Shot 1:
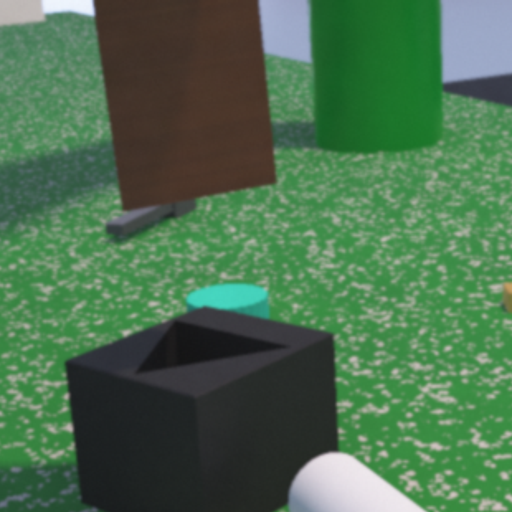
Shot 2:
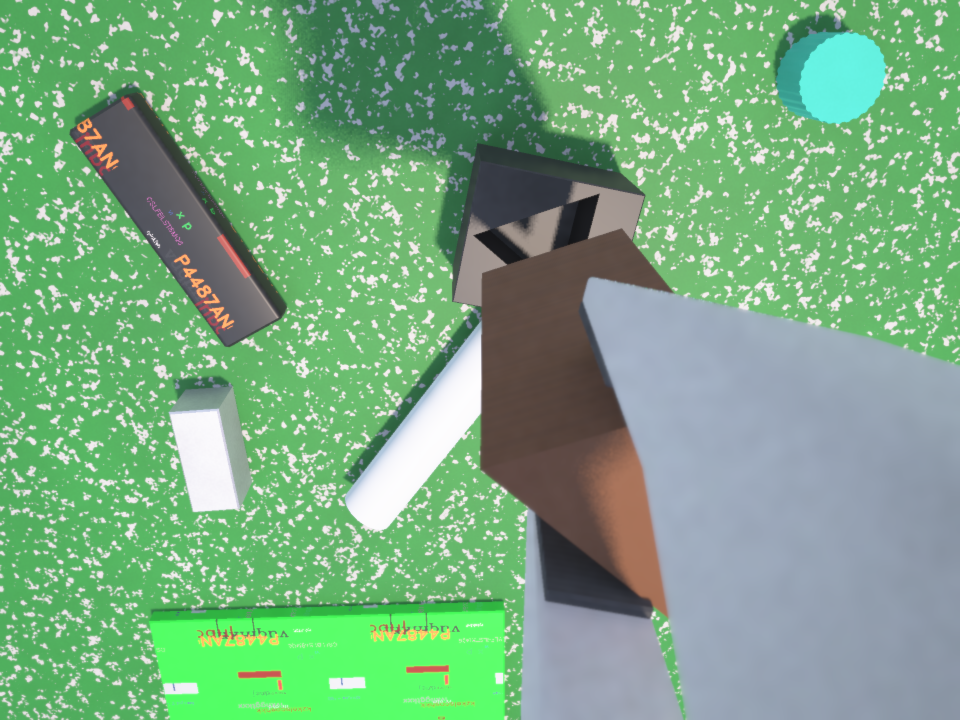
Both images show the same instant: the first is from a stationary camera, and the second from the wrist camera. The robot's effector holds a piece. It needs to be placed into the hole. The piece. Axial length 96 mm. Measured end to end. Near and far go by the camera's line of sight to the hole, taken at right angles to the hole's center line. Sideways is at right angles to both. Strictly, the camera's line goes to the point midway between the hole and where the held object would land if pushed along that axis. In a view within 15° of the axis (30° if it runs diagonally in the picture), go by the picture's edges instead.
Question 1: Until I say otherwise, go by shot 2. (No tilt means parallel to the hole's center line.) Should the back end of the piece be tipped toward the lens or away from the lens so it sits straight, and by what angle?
Away from the lens, 2.4°

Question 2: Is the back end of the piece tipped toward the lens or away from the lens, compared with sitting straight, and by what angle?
Toward the lens, 2.4°
